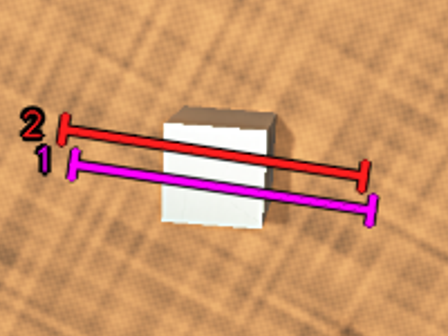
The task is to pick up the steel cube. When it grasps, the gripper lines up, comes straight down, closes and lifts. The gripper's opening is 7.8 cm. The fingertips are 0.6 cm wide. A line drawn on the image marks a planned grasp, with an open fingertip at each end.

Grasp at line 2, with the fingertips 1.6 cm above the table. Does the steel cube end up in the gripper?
Yes
